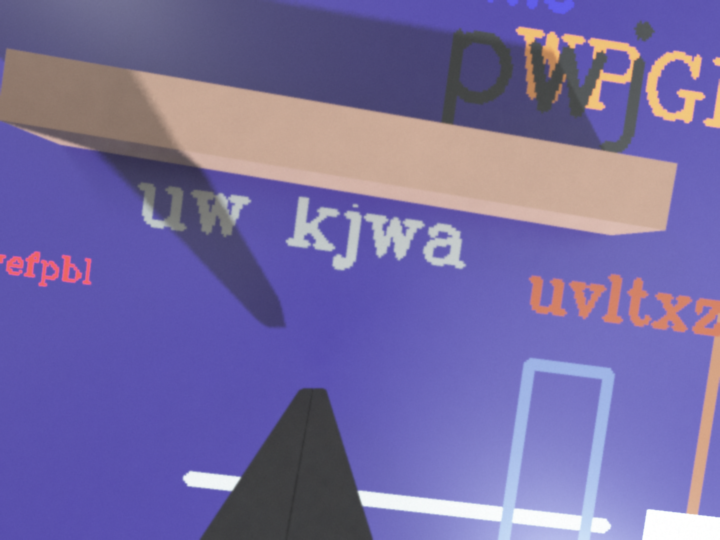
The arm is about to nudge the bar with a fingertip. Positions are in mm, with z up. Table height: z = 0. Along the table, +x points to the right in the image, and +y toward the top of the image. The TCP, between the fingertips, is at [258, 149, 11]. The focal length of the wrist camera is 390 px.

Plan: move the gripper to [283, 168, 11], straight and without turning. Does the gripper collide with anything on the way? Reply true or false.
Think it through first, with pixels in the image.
Path of the gripper's tip: [313, 394] to [400, 326]
Height above the table: 11 mm to 11 mm
Nothing is in the way.
Answer: false
